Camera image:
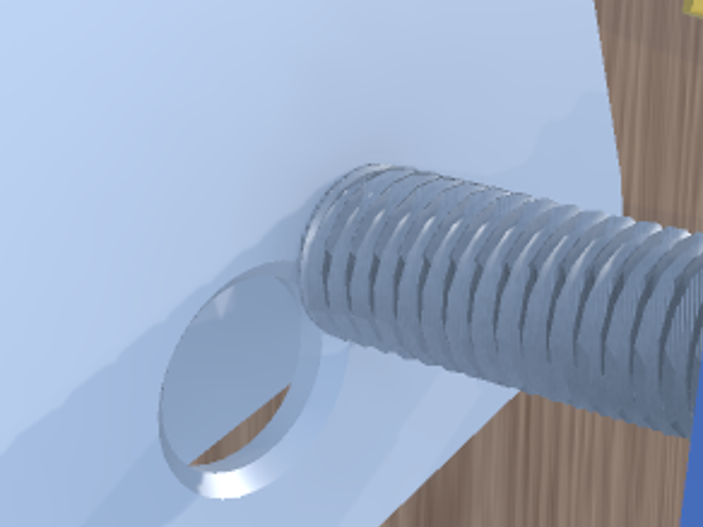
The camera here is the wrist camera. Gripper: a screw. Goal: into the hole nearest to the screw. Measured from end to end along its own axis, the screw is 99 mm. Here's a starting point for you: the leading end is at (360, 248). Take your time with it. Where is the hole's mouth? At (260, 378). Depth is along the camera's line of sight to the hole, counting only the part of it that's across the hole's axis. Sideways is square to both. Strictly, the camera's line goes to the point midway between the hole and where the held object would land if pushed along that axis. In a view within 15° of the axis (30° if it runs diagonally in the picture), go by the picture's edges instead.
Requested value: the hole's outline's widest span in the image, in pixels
212

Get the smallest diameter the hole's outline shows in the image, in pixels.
140

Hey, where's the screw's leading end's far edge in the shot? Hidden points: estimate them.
(411, 266)

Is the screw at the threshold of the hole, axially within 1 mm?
yes

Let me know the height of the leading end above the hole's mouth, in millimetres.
0.2

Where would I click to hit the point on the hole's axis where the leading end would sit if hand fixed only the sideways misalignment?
(261, 378)

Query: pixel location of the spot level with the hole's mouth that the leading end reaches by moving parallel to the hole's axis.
(359, 247)

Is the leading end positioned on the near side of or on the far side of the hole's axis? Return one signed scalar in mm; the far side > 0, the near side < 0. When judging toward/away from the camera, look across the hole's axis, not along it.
7.0
